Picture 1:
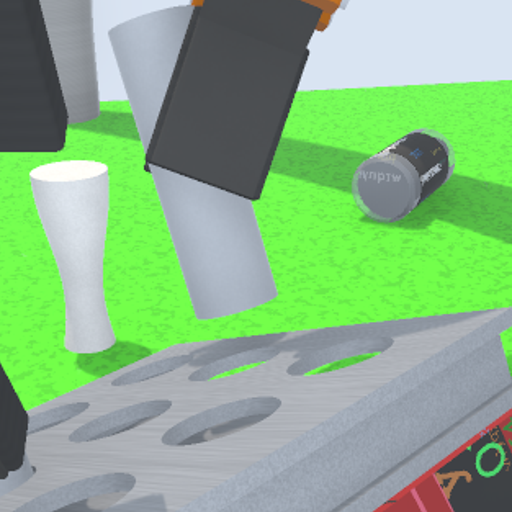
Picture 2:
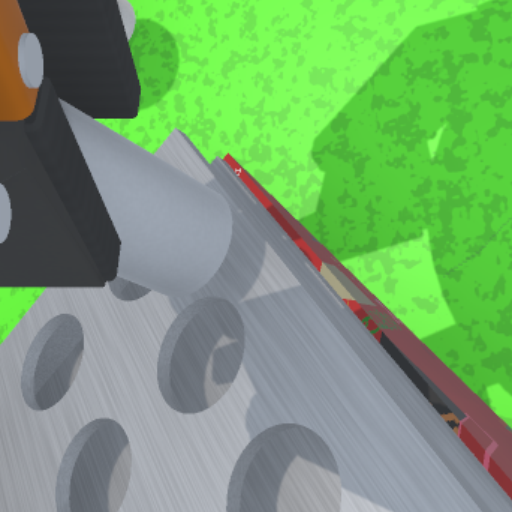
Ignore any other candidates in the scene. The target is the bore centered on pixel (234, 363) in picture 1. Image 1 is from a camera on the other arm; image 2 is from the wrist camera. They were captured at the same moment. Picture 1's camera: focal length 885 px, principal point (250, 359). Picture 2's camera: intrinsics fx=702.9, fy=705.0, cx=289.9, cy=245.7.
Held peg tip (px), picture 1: (237, 305)
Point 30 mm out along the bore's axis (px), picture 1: (193, 235)
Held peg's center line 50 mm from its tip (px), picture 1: (175, 98)
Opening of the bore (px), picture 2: (199, 353)
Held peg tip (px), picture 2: (188, 242)
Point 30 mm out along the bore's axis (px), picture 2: (63, 303)
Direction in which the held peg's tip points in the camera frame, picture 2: [0.59, 0.34, 0.73]
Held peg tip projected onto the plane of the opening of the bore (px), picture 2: (226, 262)
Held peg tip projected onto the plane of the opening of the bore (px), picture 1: (249, 344)
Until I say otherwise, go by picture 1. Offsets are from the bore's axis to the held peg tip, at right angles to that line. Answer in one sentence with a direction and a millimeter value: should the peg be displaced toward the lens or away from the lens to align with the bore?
It should be displaced 17.2 mm toward the lens.
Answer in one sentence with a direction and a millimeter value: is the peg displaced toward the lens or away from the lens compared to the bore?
It is displaced 17.2 mm away from the lens.
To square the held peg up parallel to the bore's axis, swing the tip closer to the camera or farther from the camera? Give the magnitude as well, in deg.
Closer, 2°
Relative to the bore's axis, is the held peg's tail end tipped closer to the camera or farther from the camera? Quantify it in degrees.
Closer, 2°
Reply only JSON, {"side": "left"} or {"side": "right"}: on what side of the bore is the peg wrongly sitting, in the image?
{"side": "right"}
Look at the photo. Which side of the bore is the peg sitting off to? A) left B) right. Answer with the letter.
B
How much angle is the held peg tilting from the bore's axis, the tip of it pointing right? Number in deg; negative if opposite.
-1
